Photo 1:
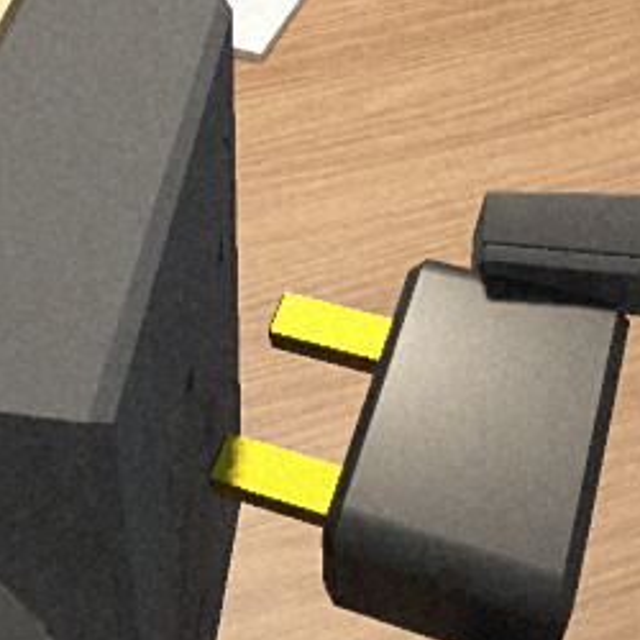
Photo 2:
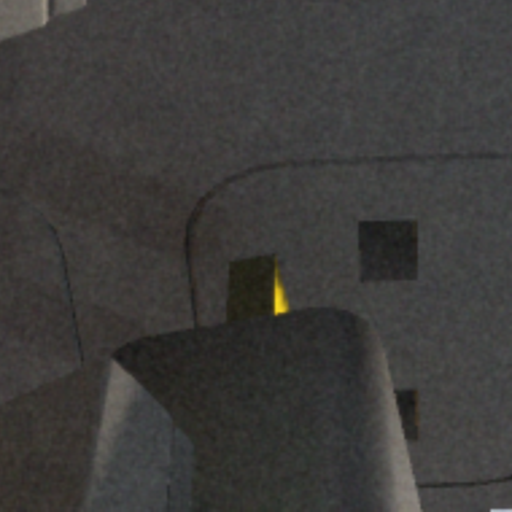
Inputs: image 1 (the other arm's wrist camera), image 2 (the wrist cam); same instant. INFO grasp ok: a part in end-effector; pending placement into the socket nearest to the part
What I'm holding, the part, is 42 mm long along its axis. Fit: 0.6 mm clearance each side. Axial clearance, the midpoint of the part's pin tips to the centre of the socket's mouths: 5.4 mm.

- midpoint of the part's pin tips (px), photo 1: (247, 387)
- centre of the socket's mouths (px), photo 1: (203, 329)
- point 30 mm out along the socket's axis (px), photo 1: (454, 357)
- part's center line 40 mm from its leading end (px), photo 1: (573, 480)
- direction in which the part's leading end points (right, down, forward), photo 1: [-0.92, -0.22, 0.33]
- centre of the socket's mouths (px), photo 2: (390, 337)
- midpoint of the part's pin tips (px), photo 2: (287, 387)
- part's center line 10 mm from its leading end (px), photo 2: (287, 470)
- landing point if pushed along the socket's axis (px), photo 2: (286, 338)
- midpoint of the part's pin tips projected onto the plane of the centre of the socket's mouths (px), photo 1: (205, 382)
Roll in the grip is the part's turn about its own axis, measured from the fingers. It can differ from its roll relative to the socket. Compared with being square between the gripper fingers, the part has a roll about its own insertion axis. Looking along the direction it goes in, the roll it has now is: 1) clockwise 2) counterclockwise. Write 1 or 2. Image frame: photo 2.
1
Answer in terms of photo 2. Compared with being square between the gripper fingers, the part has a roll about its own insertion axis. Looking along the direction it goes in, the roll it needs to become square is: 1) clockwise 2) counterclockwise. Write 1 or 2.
2
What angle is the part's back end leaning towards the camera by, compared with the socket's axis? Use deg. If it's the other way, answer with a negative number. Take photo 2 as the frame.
+12
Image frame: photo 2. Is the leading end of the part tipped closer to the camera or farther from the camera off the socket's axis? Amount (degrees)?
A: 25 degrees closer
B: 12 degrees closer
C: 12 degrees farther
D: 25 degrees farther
C
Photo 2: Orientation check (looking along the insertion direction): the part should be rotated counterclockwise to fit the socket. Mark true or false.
False
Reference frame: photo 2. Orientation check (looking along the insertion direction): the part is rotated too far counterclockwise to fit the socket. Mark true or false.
True
